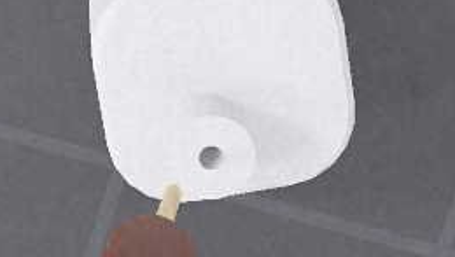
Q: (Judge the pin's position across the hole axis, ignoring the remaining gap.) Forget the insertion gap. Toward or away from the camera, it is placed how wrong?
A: Too far away from the camera
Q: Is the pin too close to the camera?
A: No.
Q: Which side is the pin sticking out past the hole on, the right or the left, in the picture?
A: left
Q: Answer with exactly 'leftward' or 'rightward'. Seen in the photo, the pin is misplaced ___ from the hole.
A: leftward
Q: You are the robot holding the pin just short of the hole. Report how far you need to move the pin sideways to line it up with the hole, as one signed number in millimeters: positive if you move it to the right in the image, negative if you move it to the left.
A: +5.8 mm
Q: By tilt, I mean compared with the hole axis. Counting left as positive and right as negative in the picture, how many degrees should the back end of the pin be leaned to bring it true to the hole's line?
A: -11°
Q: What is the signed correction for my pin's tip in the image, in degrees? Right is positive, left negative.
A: -11°
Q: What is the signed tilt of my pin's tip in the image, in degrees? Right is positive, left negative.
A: 11°
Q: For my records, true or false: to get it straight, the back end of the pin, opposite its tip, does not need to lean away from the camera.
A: False
